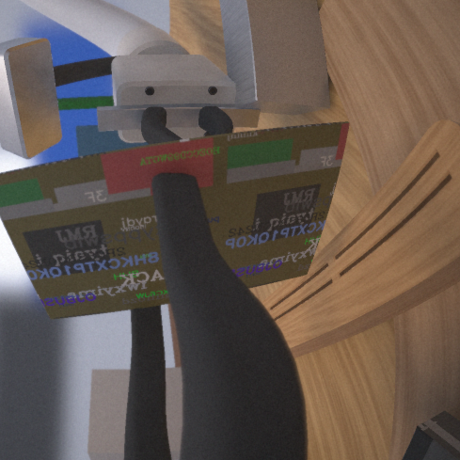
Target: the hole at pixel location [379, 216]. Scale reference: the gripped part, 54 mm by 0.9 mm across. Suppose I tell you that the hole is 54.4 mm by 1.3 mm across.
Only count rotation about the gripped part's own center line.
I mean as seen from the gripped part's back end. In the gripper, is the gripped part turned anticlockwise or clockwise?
Anticlockwise
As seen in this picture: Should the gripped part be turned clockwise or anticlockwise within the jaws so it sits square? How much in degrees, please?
10.3° clockwise
